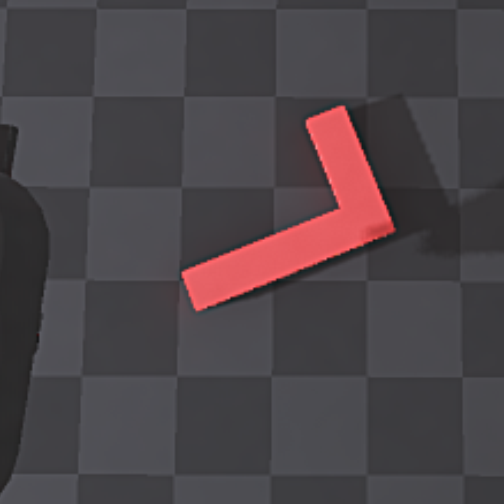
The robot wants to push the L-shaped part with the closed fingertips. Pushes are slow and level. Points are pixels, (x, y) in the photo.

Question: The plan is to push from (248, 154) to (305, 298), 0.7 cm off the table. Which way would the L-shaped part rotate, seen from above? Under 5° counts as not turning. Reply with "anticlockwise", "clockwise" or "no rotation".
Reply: anticlockwise
